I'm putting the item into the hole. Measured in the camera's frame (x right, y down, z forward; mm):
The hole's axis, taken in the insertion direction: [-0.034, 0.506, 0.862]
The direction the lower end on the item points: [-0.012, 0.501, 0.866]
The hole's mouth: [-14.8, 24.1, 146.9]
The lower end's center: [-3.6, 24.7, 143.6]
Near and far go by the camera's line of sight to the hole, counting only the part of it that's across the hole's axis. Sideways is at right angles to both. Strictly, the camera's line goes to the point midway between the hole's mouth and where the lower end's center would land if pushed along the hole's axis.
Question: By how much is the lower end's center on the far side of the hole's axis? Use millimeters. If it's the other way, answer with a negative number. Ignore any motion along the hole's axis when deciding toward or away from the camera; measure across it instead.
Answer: -3.2
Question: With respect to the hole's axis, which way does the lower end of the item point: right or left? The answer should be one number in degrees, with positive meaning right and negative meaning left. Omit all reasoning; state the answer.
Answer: 1
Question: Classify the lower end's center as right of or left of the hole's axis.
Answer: right
